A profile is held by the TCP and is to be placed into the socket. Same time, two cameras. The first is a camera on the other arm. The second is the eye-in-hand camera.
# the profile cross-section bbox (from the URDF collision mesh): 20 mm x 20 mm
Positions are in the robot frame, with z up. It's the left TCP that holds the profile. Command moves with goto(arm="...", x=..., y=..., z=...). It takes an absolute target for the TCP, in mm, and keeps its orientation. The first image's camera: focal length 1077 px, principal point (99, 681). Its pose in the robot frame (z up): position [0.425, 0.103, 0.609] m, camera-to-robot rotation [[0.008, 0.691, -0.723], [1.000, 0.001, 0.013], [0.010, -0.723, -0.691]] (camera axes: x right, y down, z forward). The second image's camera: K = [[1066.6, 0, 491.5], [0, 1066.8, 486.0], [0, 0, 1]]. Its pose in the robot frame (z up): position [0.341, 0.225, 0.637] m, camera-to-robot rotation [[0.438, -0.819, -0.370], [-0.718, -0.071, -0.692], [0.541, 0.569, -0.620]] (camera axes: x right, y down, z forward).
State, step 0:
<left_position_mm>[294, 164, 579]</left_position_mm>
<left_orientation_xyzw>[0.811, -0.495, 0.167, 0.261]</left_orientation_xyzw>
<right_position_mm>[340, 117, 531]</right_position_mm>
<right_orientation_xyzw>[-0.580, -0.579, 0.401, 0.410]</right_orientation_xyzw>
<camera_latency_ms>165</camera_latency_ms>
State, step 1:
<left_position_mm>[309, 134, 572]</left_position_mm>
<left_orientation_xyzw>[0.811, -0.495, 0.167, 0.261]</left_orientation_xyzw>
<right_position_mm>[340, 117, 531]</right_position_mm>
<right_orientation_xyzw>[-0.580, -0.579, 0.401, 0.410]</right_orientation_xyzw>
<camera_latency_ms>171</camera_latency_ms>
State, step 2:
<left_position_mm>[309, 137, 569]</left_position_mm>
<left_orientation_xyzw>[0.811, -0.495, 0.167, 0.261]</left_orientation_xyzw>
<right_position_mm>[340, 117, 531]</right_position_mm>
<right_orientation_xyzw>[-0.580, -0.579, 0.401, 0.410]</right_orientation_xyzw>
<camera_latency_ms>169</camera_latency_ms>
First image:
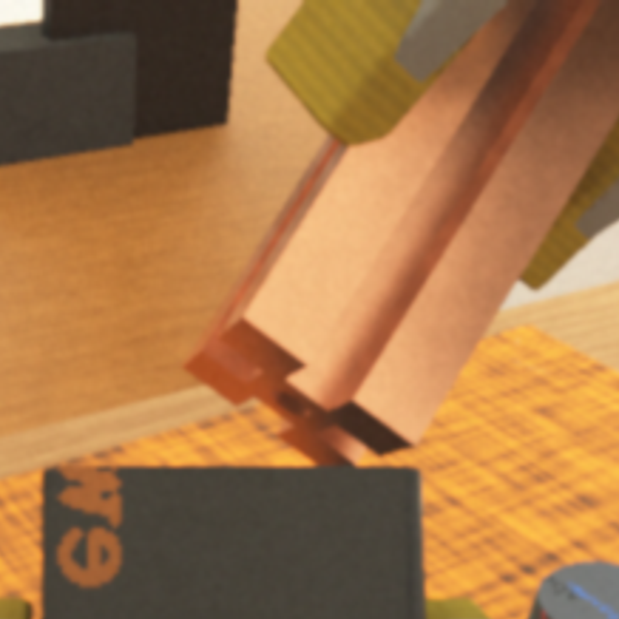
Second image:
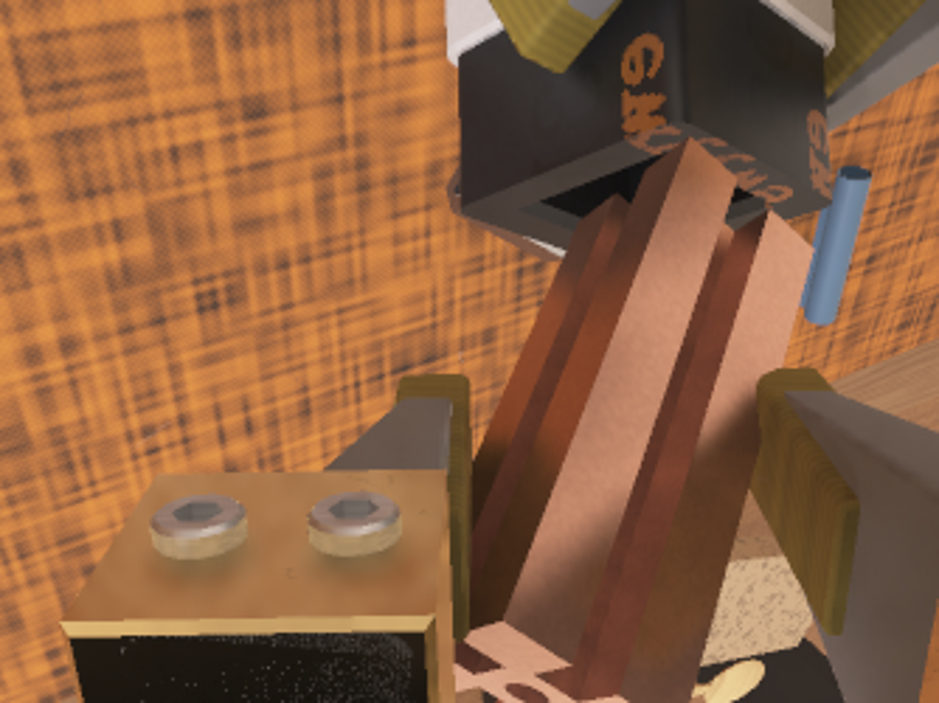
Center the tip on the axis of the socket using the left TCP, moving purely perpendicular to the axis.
goto(arm="left", x=302, y=131, z=560)

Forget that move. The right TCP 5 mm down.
goto(arm="right", x=340, y=117, z=526)
